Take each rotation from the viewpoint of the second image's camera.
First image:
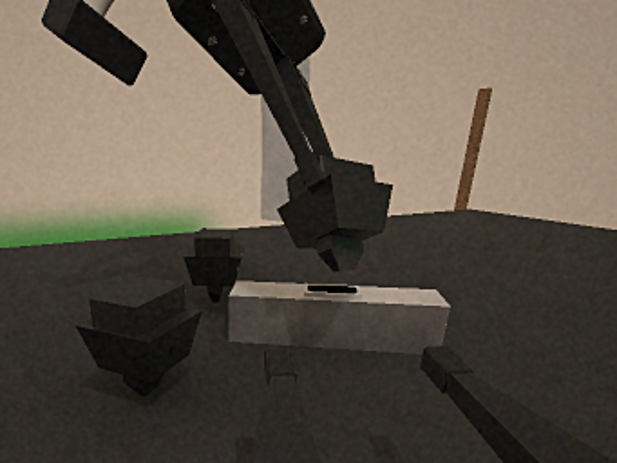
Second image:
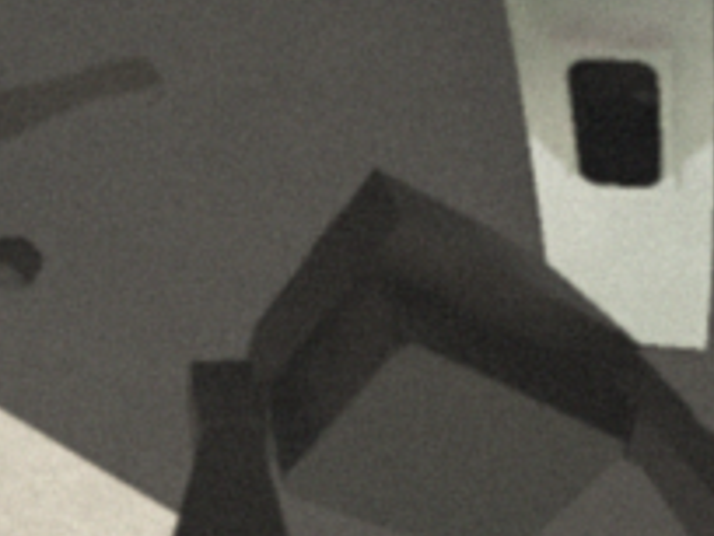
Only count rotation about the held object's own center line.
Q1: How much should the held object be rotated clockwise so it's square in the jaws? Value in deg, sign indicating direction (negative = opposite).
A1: -28
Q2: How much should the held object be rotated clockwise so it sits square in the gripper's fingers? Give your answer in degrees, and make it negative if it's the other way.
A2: -28
